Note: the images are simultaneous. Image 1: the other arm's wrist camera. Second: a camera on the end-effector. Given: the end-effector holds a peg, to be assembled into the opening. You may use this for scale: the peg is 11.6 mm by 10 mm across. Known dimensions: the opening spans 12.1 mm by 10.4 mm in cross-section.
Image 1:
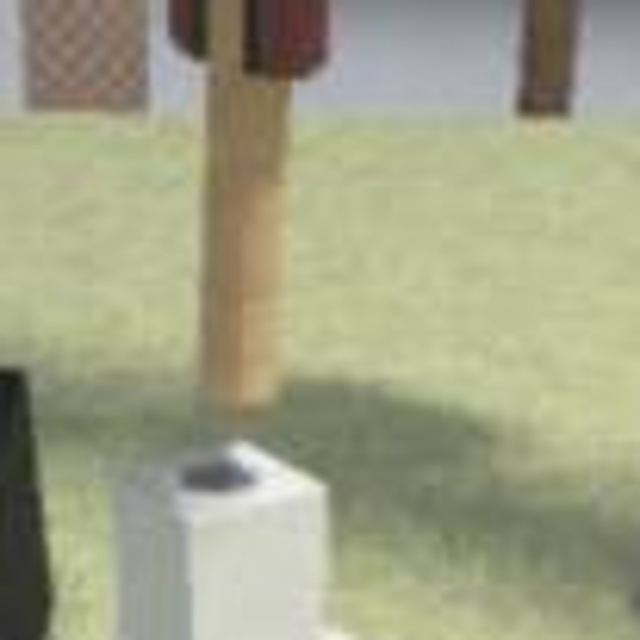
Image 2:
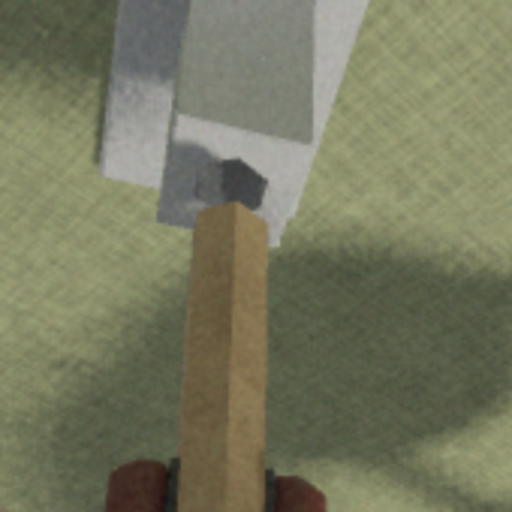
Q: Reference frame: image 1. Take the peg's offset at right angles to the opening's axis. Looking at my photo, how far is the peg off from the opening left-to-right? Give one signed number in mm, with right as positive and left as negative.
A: +2.3 mm
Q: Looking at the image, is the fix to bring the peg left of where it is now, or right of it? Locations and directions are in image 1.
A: The fix is to bring it left.
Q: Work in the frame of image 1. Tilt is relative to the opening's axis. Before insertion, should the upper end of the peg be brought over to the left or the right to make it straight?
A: left
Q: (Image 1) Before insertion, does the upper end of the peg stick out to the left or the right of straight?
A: right
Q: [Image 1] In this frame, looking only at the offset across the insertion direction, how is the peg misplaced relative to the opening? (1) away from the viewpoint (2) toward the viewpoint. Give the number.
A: 1
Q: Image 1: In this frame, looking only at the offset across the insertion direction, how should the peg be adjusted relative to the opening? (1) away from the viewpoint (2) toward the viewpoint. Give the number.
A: 2
